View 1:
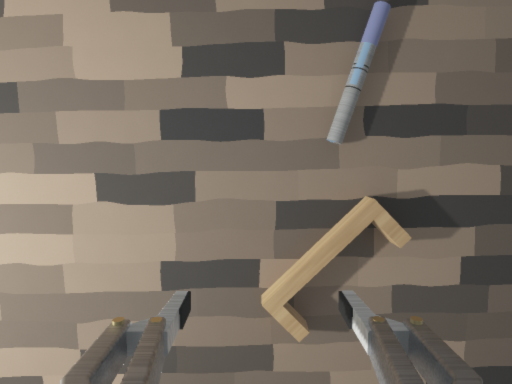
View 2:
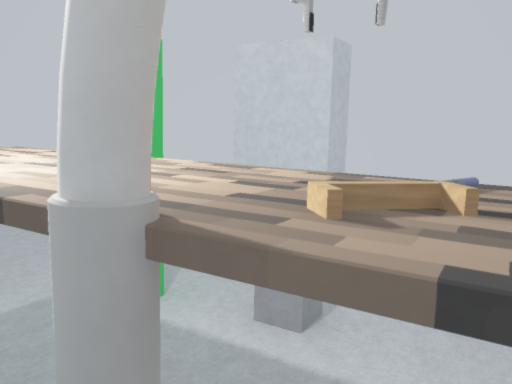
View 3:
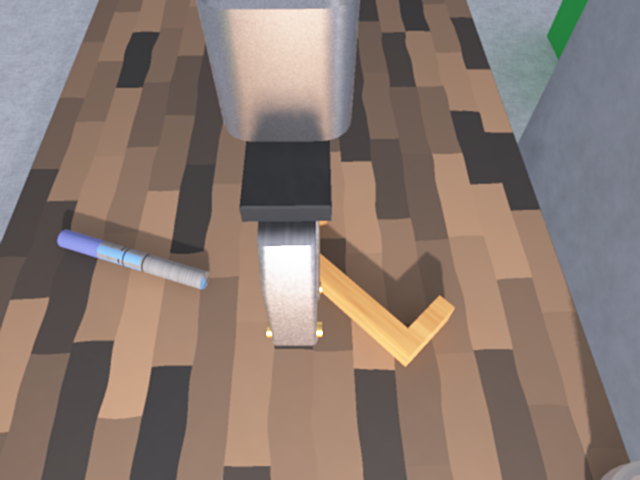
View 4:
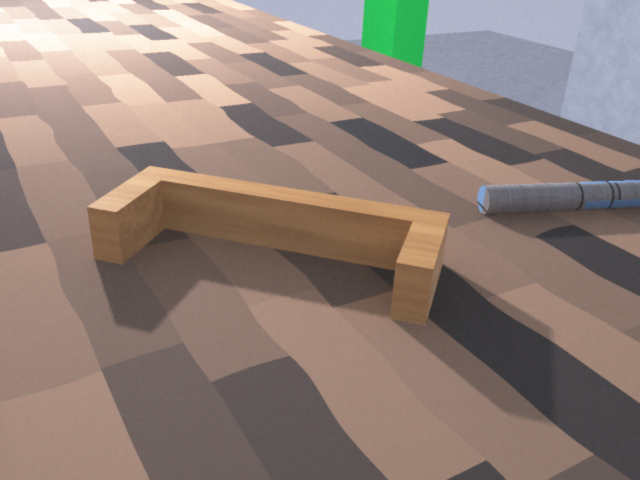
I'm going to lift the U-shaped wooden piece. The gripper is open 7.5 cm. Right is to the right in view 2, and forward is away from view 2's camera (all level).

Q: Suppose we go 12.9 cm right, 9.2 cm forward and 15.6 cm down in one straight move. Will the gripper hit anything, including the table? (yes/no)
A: no
